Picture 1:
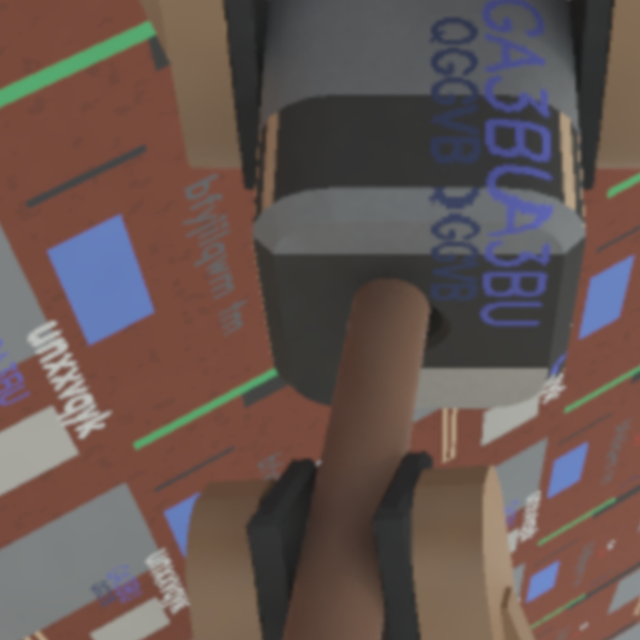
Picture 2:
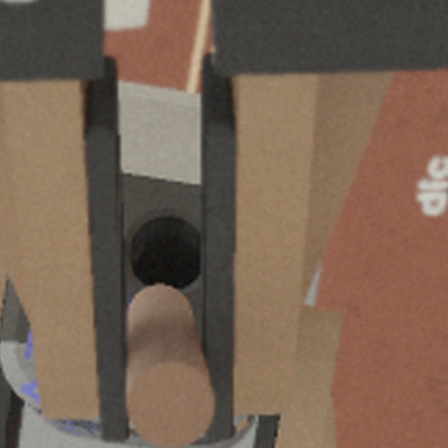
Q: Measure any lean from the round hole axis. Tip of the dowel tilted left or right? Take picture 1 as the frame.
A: Right
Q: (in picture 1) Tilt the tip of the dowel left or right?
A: Left
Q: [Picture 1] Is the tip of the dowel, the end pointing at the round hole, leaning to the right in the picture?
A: Yes
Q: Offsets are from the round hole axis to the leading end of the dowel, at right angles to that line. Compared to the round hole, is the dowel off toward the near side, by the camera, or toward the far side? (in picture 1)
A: Toward the near side, 6 mm.
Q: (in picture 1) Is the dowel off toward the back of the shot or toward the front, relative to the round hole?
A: Toward the front
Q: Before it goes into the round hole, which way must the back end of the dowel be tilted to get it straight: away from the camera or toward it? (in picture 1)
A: The back end must be tilted 16.6° away from the camera.
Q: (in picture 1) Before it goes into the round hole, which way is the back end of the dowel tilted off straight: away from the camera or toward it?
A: The back end is tilted 16.6° toward the camera.
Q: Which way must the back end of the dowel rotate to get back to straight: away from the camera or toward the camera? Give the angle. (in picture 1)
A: Away from the camera, 16.6°
